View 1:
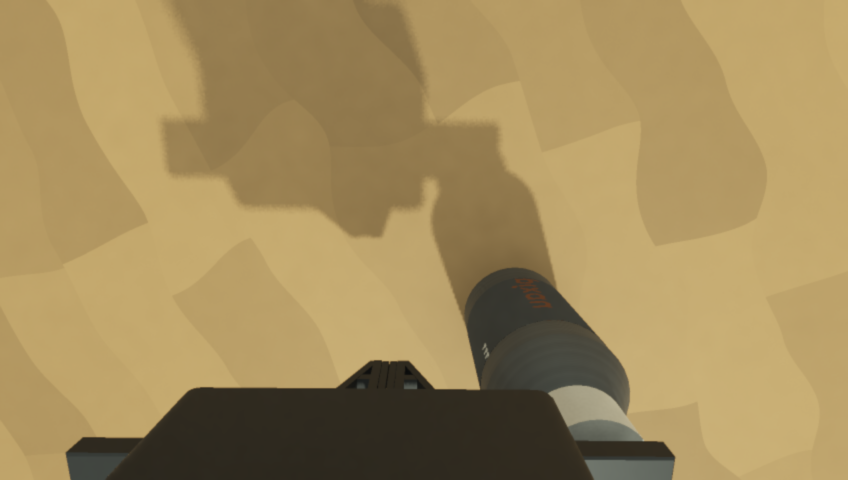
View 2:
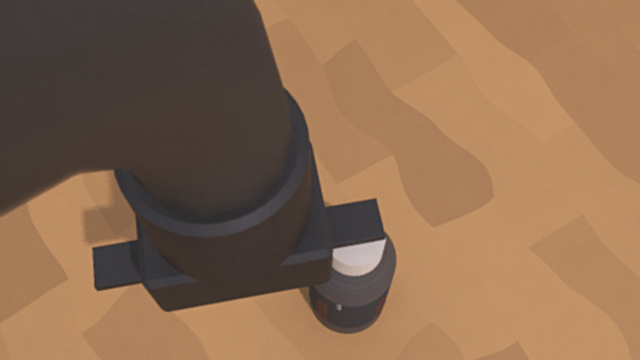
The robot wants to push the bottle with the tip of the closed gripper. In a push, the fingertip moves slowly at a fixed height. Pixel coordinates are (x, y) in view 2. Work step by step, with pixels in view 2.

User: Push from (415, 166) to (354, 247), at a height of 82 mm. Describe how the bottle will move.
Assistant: Center of mass: (350, 273)
The push is 82 mm up, and the edge of the base is 22 mm past the center of mass.
Tipping takes table friction over about 0.3, and most tables have more.
Answer: It starts to tip over.
